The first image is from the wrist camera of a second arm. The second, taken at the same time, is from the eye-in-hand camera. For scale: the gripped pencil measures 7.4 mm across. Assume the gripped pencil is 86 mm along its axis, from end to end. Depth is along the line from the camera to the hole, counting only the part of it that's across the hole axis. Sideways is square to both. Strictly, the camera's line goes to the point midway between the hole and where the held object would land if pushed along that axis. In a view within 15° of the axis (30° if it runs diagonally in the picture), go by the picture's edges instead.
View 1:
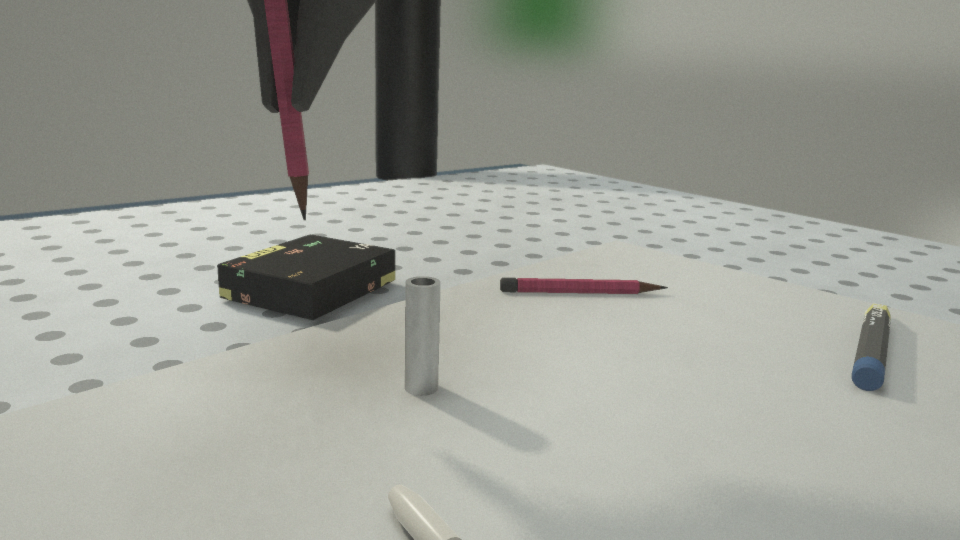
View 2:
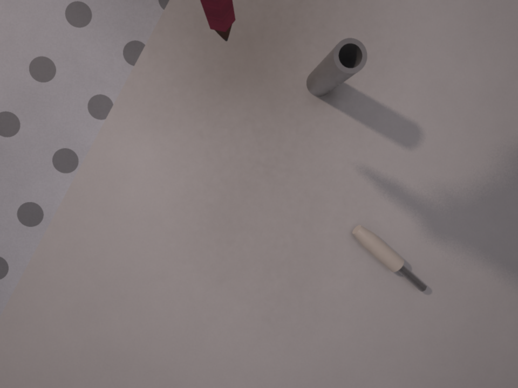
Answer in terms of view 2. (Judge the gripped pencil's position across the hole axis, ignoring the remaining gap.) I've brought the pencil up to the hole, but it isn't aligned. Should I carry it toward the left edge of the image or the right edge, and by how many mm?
The right edge, 35 mm
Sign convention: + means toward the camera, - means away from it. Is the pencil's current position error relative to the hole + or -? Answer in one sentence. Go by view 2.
The error is +.
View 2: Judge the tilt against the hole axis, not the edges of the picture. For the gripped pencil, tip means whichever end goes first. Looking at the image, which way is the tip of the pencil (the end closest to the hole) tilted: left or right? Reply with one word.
right
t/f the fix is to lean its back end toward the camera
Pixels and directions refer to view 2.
false
